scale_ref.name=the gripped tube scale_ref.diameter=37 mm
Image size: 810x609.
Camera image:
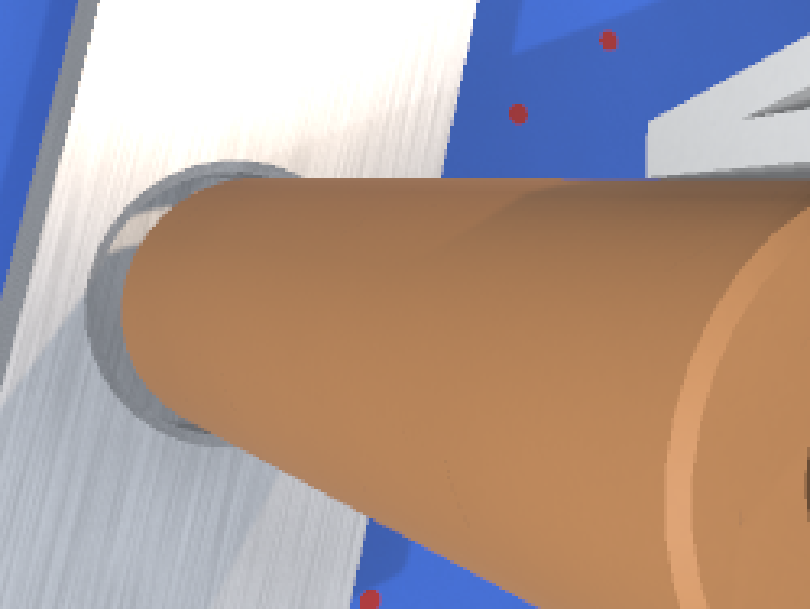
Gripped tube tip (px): (256, 305)
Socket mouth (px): (239, 303)
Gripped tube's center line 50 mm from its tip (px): (393, 339)
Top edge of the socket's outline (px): (257, 173)
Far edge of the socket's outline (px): (363, 316)
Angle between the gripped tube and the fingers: 2°
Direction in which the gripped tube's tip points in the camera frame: [-0.58, -0.02, 0.82]
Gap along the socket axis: 9.5 mm
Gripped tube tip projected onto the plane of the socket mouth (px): (236, 303)
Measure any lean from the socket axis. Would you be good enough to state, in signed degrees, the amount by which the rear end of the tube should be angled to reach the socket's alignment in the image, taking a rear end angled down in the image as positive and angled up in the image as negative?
-2°
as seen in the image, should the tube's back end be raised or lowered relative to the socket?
it should be raised.
